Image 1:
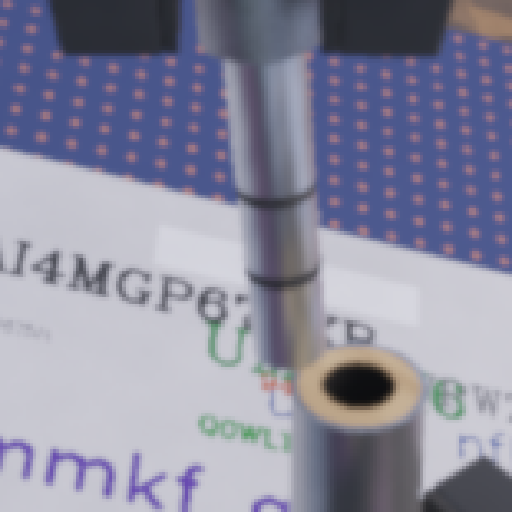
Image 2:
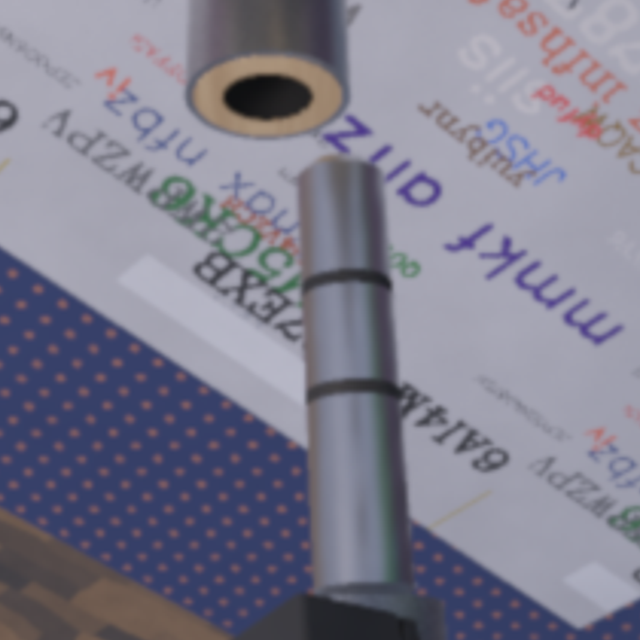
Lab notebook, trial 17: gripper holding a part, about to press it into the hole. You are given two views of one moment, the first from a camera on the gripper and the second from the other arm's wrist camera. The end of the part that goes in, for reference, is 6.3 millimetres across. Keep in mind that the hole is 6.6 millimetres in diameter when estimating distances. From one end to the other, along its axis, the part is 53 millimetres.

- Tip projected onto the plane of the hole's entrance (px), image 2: (338, 119)

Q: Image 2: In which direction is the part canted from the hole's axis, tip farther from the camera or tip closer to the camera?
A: Closer

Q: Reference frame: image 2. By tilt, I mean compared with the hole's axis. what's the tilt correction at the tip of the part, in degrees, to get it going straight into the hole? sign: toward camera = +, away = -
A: -5°
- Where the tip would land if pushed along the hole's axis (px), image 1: (290, 392)
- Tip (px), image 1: (291, 356)
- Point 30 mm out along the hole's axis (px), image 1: (369, 83)
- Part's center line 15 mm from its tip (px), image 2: (351, 369)
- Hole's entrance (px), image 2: (267, 97)
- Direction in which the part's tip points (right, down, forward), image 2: [-0.03, -0.88, 0.48]
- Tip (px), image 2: (339, 166)
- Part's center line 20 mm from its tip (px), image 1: (272, 151)
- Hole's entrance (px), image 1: (359, 385)
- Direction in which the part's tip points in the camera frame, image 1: [0.09, 0.86, 0.51]

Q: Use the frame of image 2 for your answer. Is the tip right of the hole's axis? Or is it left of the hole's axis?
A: Right

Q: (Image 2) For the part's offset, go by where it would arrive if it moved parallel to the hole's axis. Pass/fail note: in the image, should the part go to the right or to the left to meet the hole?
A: To the left
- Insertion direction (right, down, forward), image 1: [0.02, 0.83, 0.55]

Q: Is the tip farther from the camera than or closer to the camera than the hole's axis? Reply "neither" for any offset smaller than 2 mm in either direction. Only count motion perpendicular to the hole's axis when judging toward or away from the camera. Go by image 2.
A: Farther

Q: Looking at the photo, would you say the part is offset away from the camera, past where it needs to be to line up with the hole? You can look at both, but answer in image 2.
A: Yes
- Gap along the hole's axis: 4.0 mm
